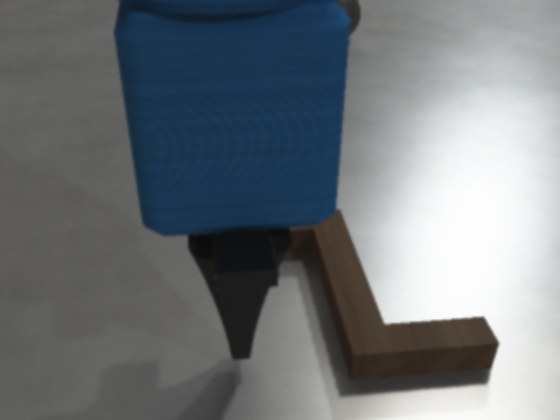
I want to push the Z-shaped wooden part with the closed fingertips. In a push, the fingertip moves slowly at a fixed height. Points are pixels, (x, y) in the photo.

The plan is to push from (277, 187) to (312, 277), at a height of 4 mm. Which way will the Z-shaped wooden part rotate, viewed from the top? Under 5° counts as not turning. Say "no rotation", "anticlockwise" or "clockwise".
anticlockwise

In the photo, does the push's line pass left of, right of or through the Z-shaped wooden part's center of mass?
Left of it

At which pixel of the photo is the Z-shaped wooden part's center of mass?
(344, 284)

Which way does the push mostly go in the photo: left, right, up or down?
down
